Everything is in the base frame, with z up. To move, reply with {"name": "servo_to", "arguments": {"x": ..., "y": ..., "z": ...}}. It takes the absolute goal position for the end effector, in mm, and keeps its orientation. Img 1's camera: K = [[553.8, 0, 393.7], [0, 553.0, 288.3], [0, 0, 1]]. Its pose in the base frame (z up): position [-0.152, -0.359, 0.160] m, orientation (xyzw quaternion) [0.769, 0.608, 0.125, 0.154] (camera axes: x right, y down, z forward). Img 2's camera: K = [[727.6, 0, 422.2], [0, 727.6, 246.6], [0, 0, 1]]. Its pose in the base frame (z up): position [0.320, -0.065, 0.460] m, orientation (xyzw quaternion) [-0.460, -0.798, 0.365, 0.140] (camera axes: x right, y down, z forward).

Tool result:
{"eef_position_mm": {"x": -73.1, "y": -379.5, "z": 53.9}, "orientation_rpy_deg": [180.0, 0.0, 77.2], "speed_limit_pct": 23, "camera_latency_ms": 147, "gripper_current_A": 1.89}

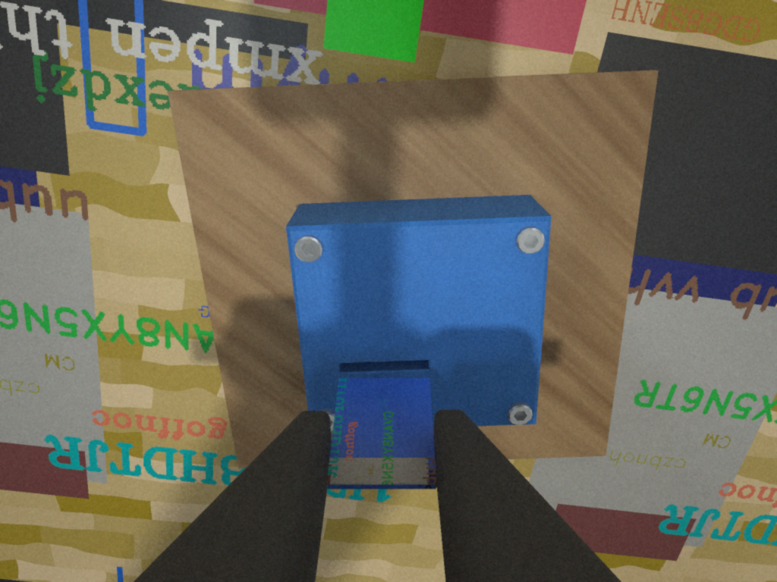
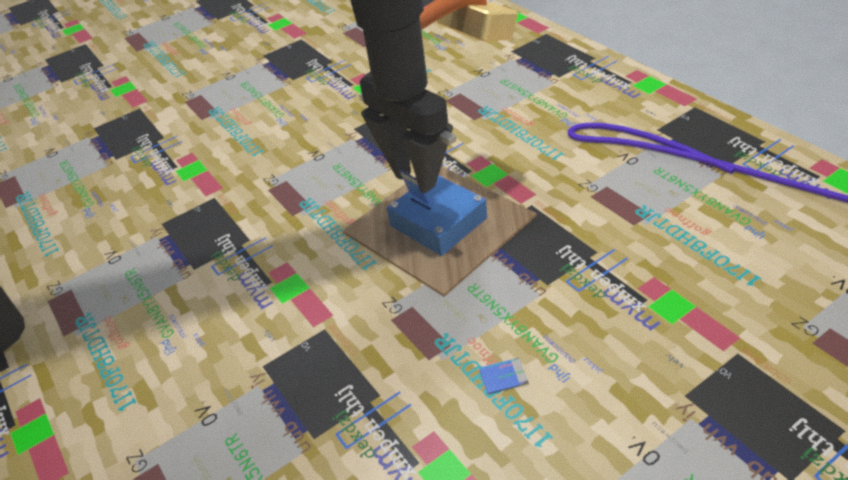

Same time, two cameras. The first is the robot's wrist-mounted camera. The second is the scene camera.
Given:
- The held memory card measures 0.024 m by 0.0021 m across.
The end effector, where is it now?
{"x": -73.1, "y": -379.5, "z": 53.9}
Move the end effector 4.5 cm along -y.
{"name": "servo_to", "arguments": {"x": -73.1, "y": -424.5, "z": 53.9}}
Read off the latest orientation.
[180.0, 0.0, 77.2]
